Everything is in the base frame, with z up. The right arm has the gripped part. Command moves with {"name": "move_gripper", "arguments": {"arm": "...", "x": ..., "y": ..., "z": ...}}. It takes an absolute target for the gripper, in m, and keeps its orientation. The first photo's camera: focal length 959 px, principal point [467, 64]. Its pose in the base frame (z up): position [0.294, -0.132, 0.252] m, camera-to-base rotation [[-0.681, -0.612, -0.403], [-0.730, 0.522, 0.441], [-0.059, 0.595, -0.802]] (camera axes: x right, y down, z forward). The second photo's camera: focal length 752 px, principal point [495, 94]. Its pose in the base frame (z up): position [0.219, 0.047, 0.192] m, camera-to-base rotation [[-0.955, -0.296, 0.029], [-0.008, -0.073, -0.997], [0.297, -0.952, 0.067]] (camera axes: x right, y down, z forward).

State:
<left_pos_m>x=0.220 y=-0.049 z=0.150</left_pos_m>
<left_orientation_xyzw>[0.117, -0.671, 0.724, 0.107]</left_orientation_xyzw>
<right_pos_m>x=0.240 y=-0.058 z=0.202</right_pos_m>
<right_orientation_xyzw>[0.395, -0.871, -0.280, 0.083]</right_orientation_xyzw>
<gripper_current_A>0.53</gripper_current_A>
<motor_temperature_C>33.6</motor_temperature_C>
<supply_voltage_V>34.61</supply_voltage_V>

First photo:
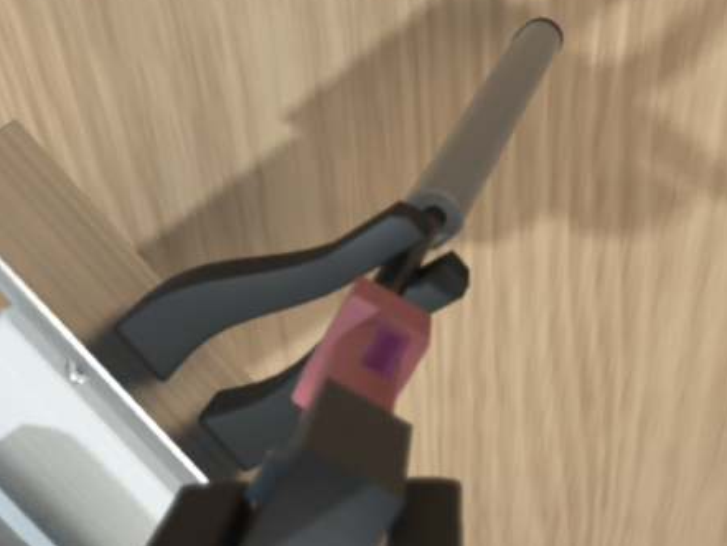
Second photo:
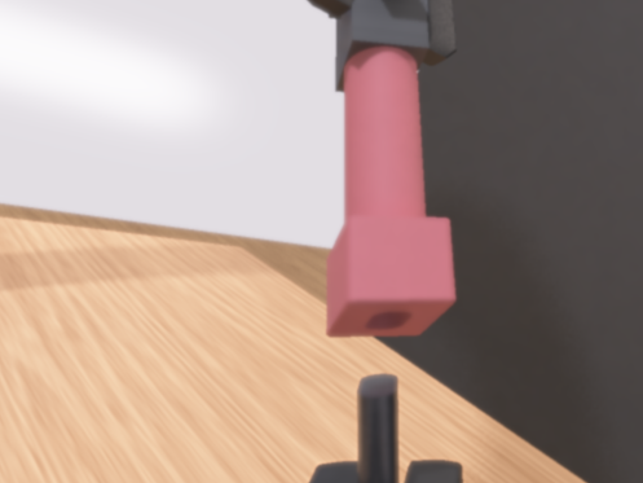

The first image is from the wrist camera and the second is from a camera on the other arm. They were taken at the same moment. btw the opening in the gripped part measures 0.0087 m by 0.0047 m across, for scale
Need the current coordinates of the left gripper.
x=0.220 y=-0.049 z=0.150
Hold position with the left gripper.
{"name": "move_gripper", "arguments": {"arm": "left", "x": 0.220, "y": -0.049, "z": 0.150}}
